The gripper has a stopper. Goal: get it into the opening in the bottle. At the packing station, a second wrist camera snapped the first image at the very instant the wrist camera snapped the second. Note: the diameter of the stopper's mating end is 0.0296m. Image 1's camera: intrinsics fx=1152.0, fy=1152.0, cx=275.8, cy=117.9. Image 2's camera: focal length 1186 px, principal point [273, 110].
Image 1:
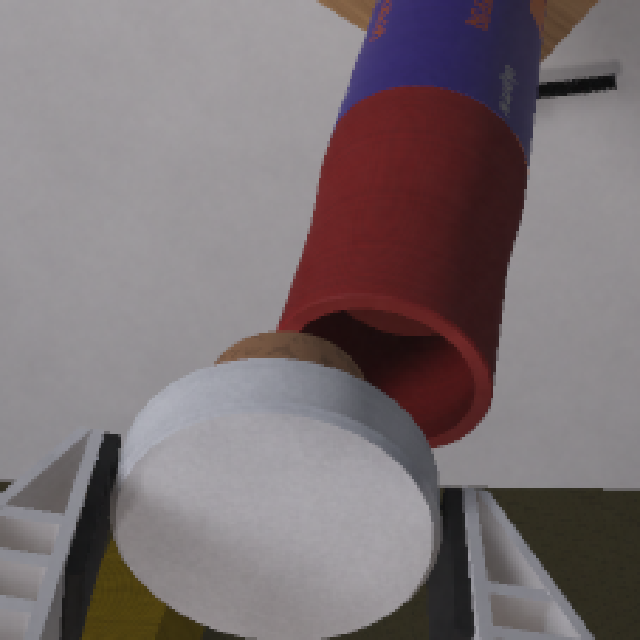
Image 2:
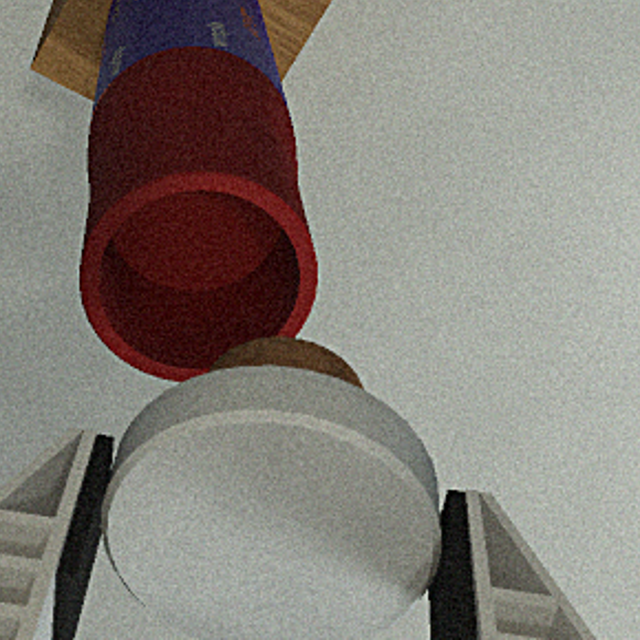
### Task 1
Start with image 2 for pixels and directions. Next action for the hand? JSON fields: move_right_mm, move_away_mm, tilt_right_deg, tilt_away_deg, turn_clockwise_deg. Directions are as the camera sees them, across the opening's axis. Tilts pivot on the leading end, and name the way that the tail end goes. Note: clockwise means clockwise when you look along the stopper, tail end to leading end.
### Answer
{"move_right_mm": -10.0, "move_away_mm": -11.8, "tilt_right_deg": 10, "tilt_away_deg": -7, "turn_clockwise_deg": 0}

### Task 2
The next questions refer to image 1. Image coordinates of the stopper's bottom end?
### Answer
[287, 394]

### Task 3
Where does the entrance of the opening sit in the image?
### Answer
[379, 378]

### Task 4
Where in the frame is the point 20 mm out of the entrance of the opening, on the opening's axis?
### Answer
[356, 482]

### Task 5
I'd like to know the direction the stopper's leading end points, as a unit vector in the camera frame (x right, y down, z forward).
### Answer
[0.08, -0.47, 0.88]

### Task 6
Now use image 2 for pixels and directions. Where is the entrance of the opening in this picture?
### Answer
[199, 282]

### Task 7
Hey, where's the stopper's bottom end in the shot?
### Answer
[283, 402]

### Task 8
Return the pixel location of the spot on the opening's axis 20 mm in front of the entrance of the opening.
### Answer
[203, 355]

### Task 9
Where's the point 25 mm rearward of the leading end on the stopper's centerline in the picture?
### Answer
[269, 543]

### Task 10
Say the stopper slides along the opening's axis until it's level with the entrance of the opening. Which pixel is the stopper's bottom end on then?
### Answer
[273, 342]

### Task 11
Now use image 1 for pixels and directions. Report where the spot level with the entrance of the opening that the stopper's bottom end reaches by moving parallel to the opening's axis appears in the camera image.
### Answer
[310, 318]

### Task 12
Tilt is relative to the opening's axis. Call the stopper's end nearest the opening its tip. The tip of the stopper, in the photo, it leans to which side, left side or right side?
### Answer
left

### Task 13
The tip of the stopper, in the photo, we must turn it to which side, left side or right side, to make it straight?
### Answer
right
